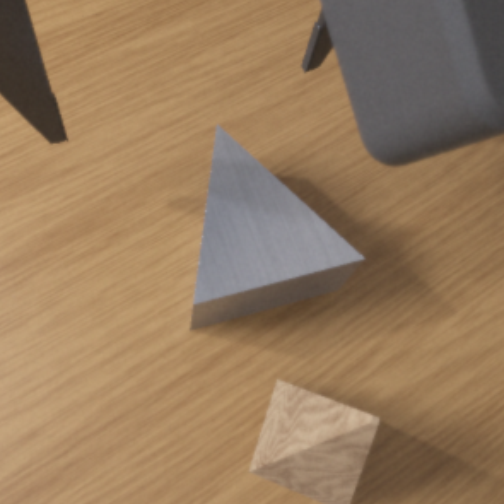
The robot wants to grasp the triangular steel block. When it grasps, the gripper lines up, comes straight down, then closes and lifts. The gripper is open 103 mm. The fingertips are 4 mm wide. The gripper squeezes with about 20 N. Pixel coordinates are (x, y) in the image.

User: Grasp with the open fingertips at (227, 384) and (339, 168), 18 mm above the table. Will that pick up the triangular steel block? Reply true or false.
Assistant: false
